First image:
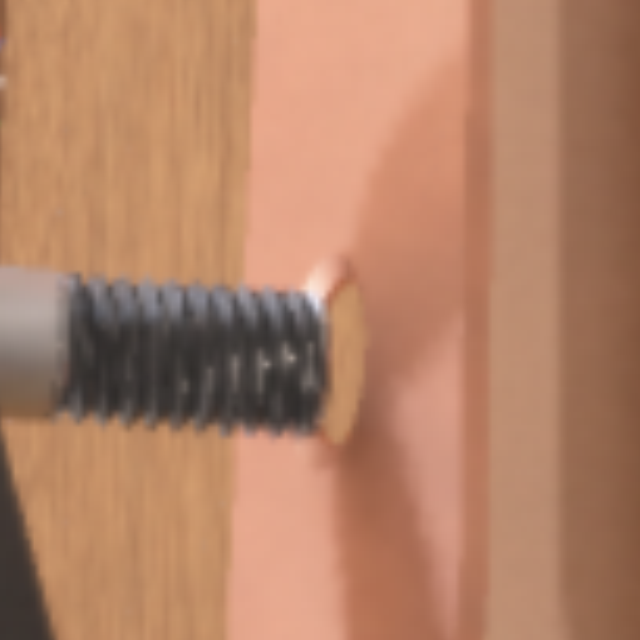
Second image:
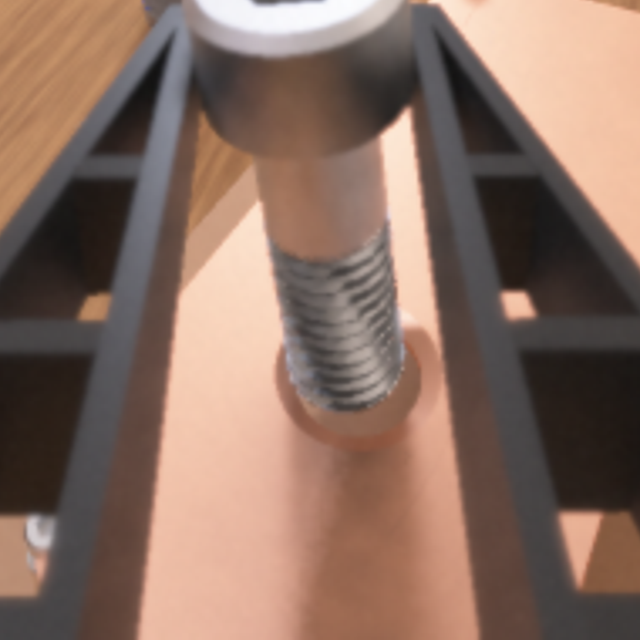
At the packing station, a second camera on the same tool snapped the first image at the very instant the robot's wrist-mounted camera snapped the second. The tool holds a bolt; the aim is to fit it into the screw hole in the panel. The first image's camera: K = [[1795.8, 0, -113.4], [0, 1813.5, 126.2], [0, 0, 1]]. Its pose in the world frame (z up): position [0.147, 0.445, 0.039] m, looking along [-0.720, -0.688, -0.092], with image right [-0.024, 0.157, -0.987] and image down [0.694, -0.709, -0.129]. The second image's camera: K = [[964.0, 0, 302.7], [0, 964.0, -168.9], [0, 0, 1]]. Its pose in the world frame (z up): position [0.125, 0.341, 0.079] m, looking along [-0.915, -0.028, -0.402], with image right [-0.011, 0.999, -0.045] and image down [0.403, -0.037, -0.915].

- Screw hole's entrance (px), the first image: [324, 360]
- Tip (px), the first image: [312, 365]
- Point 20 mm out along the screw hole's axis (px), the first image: [72, 329]
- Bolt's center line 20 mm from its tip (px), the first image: [58, 346]
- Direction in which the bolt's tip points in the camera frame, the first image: [1.00, 0.08, 0.05]
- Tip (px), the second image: [346, 362]
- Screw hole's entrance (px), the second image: [357, 368]
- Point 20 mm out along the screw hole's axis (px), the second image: [353, 219]
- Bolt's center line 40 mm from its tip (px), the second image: [301, 36]
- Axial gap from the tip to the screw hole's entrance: 0.5 mm
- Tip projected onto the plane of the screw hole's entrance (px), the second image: [346, 365]
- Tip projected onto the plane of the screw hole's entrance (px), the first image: [319, 366]
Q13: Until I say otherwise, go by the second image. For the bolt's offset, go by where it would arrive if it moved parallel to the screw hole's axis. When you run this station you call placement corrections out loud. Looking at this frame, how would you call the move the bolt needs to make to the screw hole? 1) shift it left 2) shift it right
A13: 2
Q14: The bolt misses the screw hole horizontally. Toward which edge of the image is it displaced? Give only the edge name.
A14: left
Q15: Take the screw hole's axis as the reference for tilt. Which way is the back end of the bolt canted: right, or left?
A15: It's canted left.
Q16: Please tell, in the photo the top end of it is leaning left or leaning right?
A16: left
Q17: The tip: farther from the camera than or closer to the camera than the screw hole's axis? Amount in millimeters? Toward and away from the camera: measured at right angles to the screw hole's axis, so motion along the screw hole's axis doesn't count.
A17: Farther, 0.3 mm
